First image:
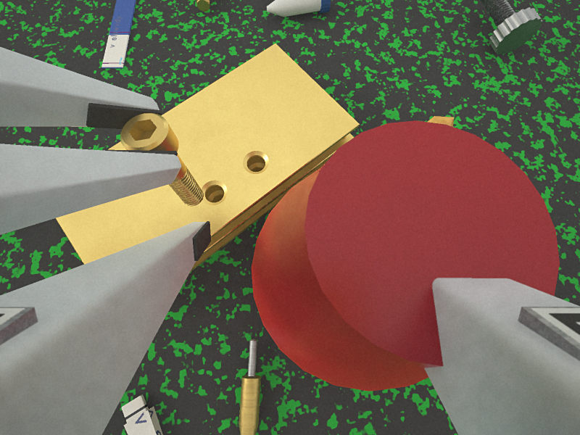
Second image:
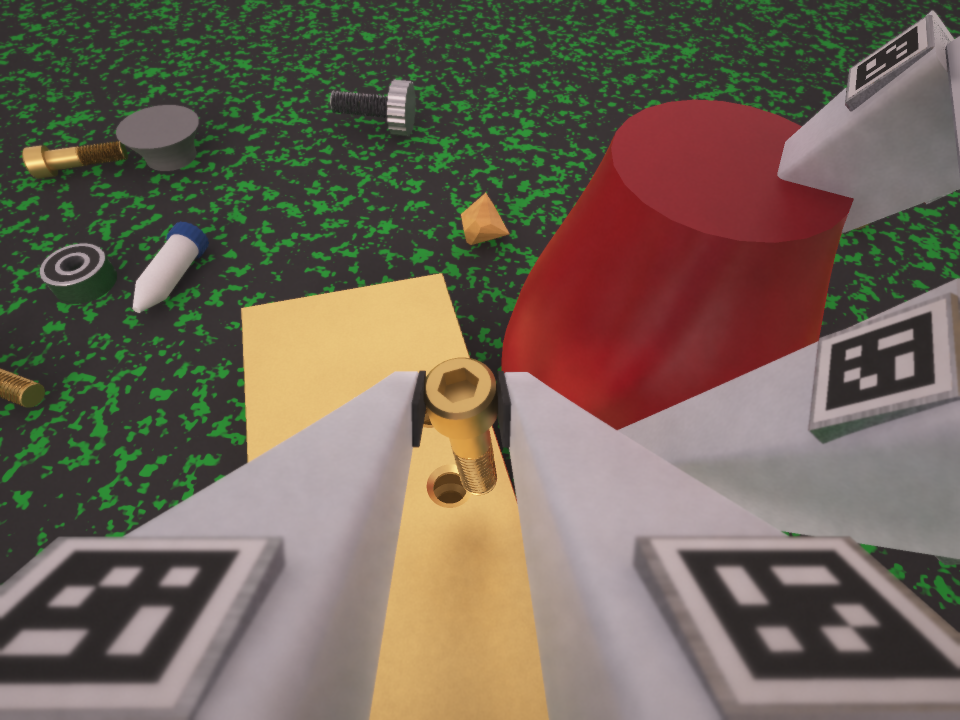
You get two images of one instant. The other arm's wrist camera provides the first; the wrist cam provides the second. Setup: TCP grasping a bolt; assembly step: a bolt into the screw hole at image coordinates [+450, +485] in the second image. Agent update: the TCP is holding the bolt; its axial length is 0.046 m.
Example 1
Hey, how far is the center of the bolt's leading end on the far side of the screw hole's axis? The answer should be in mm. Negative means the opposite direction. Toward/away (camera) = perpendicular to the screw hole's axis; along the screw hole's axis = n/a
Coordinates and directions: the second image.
-7.5

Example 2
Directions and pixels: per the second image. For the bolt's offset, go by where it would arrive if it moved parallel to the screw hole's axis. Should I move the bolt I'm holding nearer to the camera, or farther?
I should move it farther.

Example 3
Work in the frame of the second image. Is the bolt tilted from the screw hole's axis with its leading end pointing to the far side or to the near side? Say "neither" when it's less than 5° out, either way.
neither

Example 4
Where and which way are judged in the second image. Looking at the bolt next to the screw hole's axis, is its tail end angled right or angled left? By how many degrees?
left, 7.1°

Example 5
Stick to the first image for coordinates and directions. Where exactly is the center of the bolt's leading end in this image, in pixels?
[193, 196]

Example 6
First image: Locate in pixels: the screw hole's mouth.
[213, 192]

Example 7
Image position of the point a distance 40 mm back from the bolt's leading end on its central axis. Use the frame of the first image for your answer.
[151, 141]

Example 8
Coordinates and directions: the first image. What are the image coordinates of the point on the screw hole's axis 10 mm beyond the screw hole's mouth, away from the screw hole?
[209, 185]

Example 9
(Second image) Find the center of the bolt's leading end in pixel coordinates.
[479, 478]

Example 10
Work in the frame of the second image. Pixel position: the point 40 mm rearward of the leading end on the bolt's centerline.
[461, 399]

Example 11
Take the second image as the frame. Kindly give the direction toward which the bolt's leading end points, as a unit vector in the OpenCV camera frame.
[0.10, 0.59, 0.80]

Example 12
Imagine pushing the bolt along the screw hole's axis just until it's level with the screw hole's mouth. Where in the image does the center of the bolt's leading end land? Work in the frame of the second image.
[477, 509]

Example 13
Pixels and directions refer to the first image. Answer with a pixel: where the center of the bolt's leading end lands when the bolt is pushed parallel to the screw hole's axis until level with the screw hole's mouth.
[205, 211]

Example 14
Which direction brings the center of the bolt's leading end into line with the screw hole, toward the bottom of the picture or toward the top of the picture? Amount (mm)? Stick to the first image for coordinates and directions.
up, 10.7 mm

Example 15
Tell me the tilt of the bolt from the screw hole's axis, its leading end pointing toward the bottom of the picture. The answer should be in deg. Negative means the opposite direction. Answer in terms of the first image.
+6.3

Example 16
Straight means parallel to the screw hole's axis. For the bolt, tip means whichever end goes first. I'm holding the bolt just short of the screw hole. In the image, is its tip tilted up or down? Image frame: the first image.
Down
